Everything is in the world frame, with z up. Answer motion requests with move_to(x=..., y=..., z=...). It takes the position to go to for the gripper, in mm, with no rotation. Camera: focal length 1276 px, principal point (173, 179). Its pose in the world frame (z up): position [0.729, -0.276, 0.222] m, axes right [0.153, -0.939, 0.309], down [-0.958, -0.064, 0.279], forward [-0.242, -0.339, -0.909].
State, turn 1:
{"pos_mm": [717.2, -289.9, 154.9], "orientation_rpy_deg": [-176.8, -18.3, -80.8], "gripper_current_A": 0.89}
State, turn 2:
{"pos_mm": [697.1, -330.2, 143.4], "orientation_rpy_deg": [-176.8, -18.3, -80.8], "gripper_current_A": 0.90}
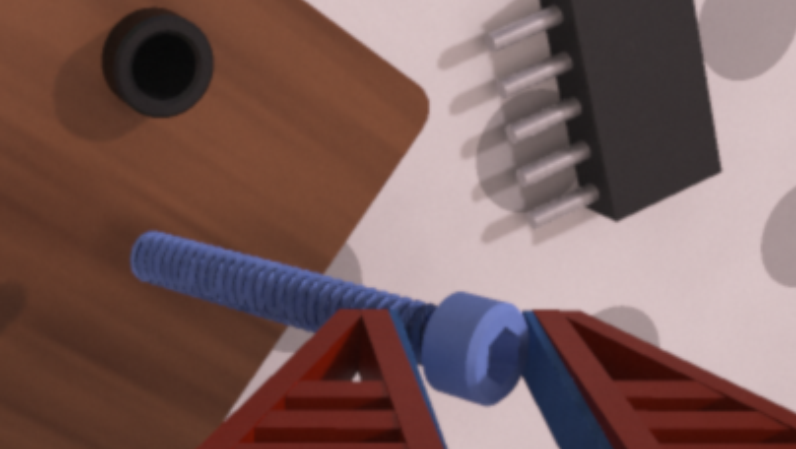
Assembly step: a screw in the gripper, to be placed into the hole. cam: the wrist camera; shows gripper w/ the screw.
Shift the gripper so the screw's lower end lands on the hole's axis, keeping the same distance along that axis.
move_to(x=714.1, y=-331.3, z=143.4)
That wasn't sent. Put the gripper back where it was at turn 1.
move_to(x=717.2, y=-289.9, z=154.9)
